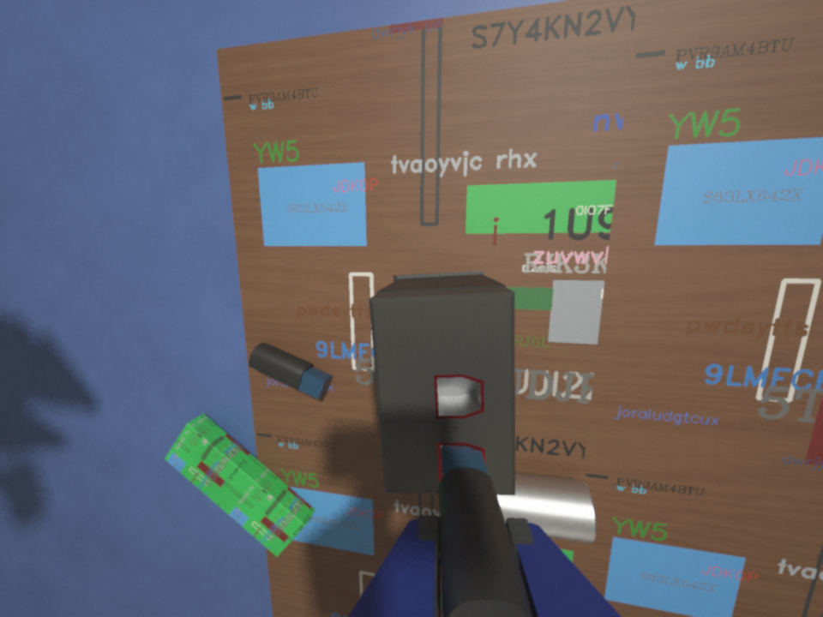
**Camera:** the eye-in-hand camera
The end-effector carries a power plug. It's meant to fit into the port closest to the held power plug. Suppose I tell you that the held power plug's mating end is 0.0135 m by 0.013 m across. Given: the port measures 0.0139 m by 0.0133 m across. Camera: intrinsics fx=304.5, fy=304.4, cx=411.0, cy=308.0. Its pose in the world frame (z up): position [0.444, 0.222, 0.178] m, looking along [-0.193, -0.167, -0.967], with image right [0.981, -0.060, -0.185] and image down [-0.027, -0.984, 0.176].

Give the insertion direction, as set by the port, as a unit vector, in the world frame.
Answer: [-0.09, 0.00, -1.00]
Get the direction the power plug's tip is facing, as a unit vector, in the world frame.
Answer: [-0.12, -0.07, -0.99]
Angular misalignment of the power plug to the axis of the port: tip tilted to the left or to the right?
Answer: left
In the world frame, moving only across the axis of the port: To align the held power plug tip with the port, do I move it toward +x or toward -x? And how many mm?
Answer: 0.0 mm
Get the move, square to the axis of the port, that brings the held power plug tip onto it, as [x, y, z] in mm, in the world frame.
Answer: [0.0, -0.1, 0.0]
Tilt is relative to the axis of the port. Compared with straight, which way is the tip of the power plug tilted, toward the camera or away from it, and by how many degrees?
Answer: Away from the camera, 4°
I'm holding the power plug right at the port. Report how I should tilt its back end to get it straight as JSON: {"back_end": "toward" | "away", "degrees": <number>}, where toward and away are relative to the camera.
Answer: {"back_end": "away", "degrees": 4}
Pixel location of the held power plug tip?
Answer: (461, 464)
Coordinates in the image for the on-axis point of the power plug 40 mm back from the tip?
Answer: (480, 581)
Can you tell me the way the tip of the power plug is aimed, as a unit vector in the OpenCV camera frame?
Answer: [0.07, -0.10, 0.99]
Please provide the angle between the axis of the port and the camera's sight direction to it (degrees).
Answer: 37°
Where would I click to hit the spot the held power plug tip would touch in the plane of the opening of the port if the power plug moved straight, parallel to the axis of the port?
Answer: (461, 462)
